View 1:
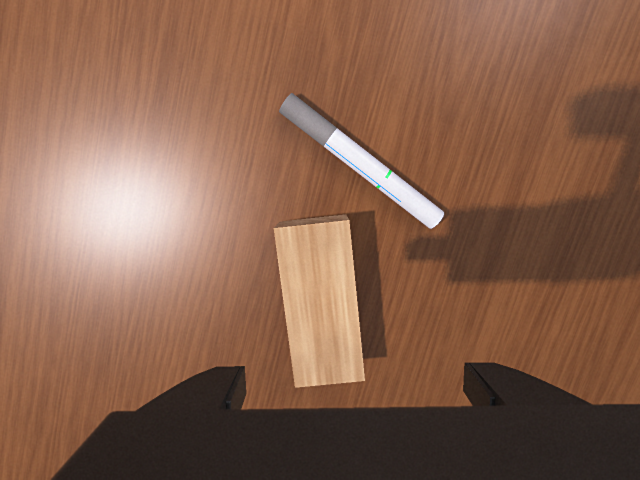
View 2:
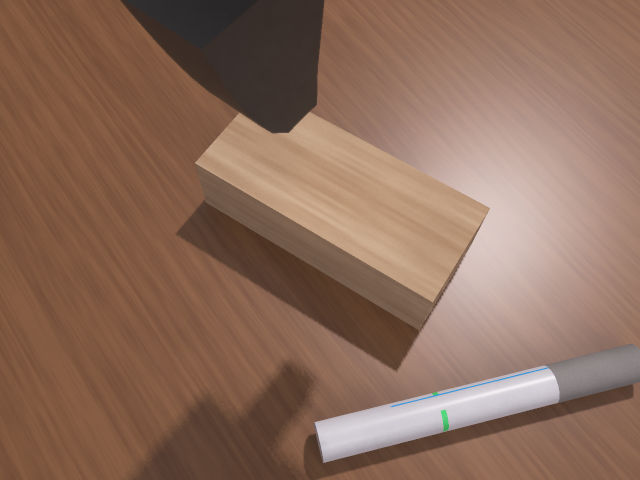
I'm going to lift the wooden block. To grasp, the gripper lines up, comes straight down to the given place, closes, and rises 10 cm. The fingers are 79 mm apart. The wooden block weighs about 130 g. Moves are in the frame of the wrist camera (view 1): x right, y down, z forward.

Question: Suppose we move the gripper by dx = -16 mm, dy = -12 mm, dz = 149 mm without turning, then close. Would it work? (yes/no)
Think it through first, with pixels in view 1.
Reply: Open fingertips: [264, 290] and [367, 288]
Their height above the table: 13 mm
Way in: clear.
The fingers overlap it by 22 mm from their tips.
Width at the pads: 52 mm
Once gripped, the pads press on it about 5° from head-on.
Weight: about 130 g
Center of mass: [321, 299], 6 mm horizontally from the middle of where it's gripped
The pads can hold that.
Answer: yes

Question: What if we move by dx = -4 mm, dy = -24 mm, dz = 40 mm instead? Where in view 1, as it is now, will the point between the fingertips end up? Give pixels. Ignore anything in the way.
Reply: [338, 294]

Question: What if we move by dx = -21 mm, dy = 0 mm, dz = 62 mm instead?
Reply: [304, 334]
